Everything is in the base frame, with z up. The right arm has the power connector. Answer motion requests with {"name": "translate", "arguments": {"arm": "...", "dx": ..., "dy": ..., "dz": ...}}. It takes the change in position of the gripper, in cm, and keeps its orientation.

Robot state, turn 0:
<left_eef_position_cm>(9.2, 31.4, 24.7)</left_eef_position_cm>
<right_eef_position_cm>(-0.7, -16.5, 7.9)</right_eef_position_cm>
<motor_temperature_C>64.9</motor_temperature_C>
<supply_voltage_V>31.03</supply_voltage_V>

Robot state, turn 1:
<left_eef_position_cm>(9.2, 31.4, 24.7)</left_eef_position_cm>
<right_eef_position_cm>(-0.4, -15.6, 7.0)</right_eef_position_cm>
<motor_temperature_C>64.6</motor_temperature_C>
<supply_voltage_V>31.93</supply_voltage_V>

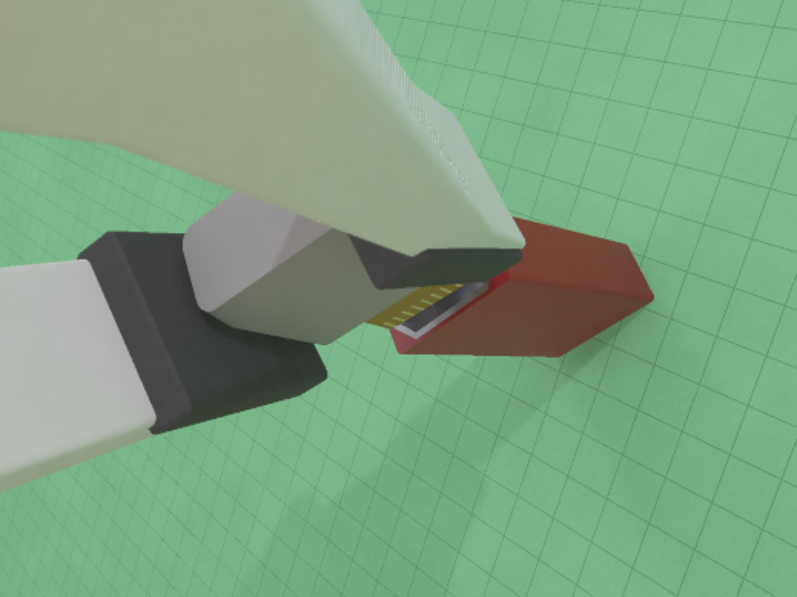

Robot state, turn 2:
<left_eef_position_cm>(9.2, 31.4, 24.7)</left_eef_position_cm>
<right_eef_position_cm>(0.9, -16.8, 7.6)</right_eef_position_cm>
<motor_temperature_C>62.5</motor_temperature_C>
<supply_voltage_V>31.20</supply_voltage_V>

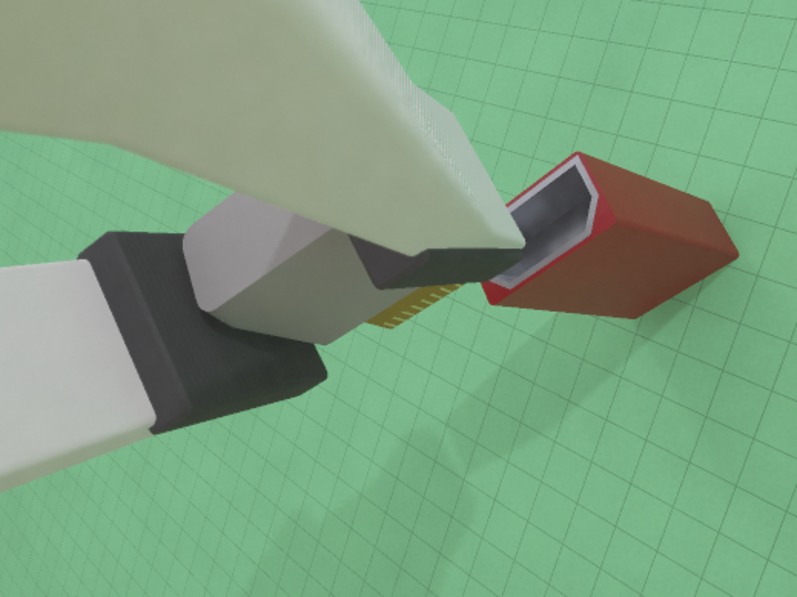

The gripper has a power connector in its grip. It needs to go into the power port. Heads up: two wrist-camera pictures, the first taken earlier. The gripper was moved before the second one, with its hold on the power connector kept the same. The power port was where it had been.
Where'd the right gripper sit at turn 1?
(-0.4, -15.6, 7.0)

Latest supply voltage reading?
31.20 V

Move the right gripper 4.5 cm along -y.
{"name": "translate", "arguments": {"arm": "right", "dx": 0.0, "dy": -4.5, "dz": 0.0}}
